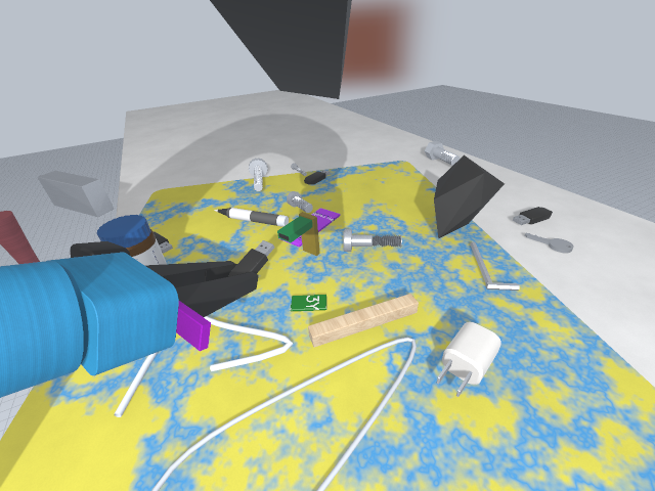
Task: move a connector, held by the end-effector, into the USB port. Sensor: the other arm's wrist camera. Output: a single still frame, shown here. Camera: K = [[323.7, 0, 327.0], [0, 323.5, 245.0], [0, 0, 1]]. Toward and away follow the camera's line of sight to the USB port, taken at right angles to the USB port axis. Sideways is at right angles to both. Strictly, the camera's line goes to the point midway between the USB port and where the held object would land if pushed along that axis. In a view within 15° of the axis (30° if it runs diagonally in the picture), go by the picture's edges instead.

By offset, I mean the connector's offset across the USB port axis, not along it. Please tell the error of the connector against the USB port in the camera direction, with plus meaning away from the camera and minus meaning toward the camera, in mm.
-2.8 mm
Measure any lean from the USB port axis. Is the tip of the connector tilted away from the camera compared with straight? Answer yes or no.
no
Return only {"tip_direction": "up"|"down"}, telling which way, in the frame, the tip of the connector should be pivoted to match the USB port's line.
{"tip_direction": "down"}
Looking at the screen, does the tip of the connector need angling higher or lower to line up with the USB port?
Lower
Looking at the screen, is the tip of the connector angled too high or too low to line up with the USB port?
Too high
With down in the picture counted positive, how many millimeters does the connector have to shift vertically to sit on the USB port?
2.6 mm
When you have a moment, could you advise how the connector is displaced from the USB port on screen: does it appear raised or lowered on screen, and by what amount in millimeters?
Raised, 2.6 mm
